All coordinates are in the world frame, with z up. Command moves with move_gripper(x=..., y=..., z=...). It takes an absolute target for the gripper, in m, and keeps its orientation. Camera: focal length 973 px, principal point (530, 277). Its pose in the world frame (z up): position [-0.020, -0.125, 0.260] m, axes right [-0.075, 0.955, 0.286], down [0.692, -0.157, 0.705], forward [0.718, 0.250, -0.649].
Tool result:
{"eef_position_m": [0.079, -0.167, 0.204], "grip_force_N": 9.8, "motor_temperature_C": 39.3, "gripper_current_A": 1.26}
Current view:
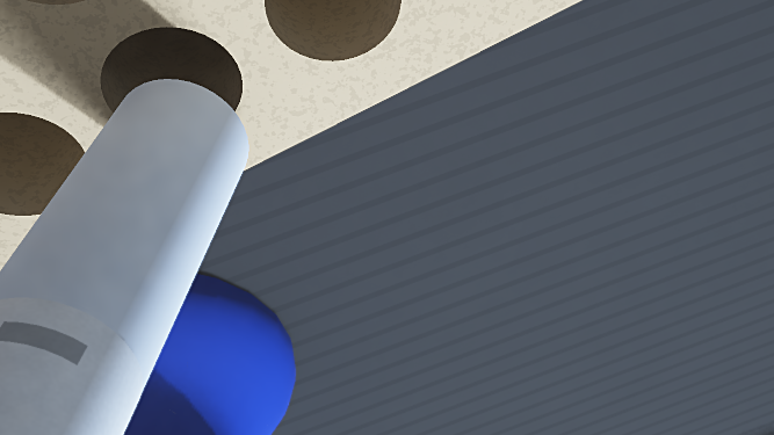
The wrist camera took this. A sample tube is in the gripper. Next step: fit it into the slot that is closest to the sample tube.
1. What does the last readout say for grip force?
9.8 N
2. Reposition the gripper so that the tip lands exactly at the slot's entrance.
move_gripper(x=0.072, y=-0.167, z=0.199)
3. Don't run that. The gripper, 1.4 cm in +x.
move_gripper(x=0.093, y=-0.167, z=0.204)
